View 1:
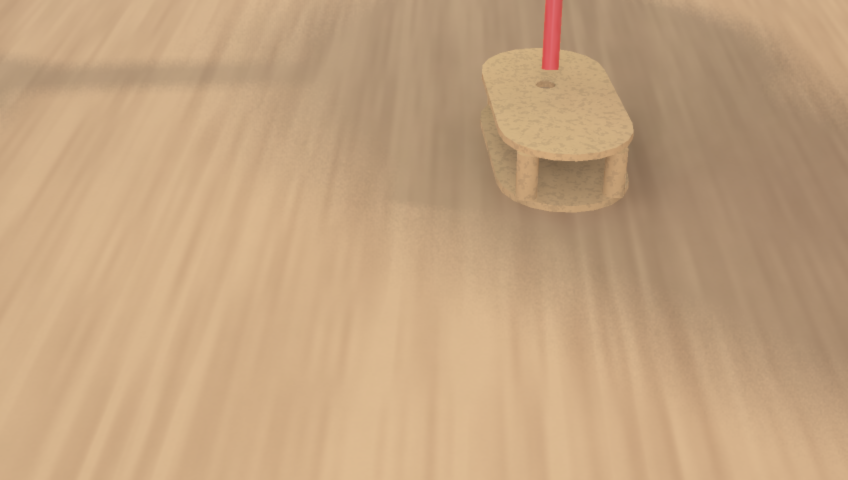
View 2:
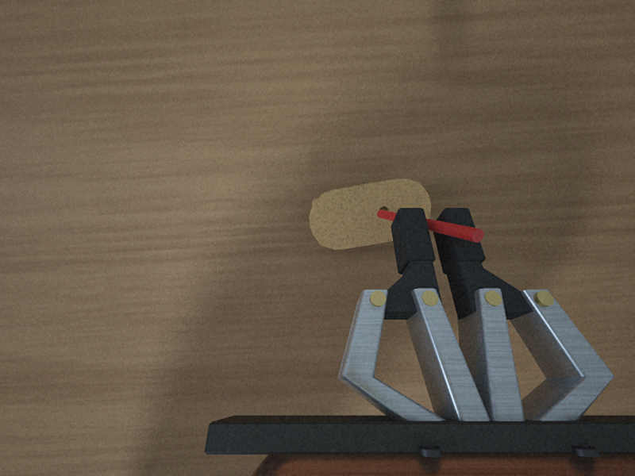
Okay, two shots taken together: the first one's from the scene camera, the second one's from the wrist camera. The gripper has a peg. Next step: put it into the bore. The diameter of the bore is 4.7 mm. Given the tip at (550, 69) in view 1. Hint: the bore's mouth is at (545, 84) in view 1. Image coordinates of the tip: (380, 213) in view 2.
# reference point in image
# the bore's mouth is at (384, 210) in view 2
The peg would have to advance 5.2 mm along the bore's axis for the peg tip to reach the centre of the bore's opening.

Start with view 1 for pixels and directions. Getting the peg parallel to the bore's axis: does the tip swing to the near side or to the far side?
far side

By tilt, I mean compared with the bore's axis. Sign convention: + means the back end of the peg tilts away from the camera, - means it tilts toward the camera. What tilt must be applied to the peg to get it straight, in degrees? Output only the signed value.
-17

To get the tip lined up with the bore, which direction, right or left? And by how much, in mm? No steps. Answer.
1 mm left

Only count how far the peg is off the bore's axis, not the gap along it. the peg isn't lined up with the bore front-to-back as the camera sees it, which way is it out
forward, toward the camera

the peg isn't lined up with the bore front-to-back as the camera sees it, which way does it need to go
back, away from the camera

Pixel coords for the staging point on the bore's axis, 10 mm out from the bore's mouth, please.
(547, 46)

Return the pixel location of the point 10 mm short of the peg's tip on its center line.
(552, 27)

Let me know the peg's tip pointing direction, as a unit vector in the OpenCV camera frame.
[-0.03, 0.97, 0.24]

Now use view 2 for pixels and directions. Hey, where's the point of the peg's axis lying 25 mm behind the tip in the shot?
(411, 220)

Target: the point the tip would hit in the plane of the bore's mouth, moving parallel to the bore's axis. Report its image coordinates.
(378, 212)

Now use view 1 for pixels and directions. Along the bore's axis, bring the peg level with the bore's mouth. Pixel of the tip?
(548, 89)
